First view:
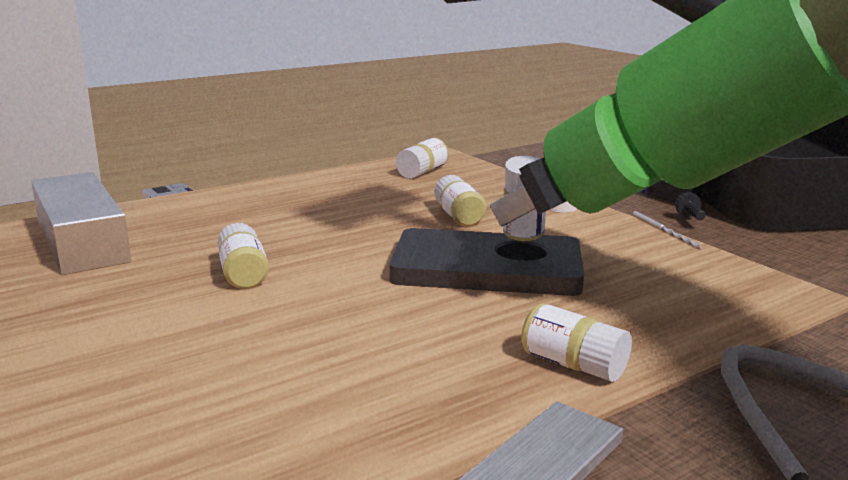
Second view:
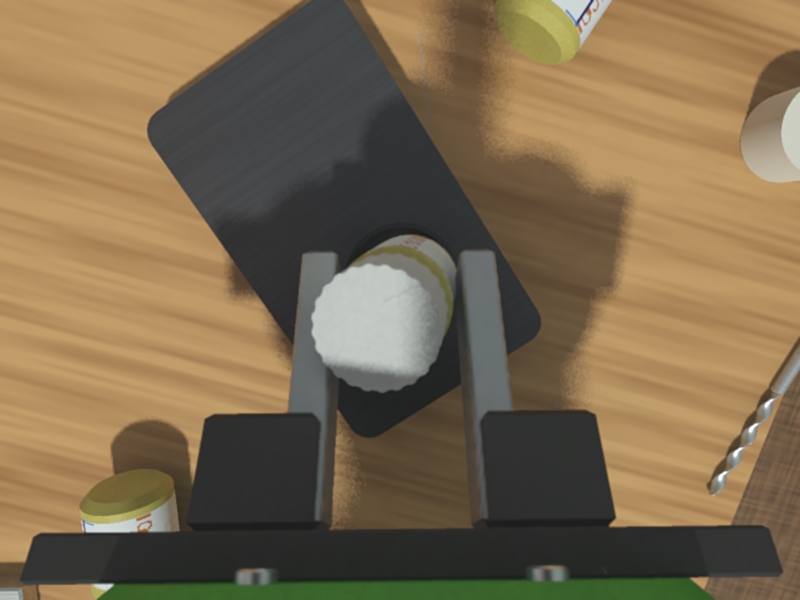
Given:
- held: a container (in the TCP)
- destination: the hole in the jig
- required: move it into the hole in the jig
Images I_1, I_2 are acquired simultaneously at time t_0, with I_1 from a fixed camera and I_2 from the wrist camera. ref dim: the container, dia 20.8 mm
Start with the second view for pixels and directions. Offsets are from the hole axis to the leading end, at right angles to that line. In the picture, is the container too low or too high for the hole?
It's too high in the picture.

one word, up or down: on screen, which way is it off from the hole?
up

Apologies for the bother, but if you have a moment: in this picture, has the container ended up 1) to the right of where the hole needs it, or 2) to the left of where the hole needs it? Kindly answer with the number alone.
1

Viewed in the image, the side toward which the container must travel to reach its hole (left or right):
Left

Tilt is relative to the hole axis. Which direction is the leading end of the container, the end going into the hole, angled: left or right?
right

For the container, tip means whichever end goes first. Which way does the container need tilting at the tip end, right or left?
Left

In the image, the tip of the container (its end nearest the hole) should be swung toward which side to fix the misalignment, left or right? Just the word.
left

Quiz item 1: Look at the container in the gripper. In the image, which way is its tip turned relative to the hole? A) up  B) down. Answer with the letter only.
A

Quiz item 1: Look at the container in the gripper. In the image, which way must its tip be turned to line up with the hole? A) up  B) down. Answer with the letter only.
B
